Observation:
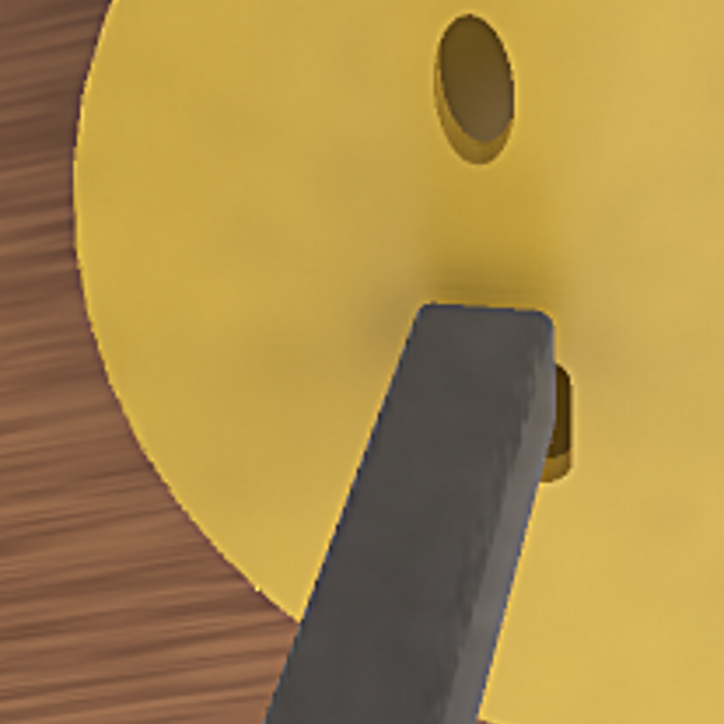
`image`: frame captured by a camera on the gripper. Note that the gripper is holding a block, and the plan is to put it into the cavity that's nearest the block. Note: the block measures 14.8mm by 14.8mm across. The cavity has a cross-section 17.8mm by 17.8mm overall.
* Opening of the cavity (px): [494, 420]
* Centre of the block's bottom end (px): [487, 366]
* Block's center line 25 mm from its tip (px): [442, 509]
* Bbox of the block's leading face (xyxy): [414, 301, 557, 428]
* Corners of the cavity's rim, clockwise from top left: [410, 353], [570, 359], [573, 483], [422, 477]
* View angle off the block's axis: 35.3°
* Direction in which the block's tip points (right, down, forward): [0.13, -0.71, 0.69]
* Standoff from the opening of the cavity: 6 mm
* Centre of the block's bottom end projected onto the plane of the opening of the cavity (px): [493, 332]
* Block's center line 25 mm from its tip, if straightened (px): [460, 521]
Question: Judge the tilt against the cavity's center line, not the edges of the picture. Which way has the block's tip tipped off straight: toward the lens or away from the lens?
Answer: Away from the lens, by 2.4°.
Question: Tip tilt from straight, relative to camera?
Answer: 2.4° away from the camera.
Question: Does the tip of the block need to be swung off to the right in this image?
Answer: No.
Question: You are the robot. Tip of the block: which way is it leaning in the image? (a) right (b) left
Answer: a
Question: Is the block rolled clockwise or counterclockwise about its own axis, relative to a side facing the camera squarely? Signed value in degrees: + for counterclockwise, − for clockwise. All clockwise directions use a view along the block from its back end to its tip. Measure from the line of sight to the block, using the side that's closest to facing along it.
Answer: 17.7
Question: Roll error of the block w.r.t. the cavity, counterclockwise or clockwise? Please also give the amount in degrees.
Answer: 0.5° counterclockwise
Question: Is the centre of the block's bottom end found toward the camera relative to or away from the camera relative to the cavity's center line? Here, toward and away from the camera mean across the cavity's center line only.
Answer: Toward
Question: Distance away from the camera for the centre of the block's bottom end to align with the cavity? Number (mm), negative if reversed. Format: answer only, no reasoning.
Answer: 12
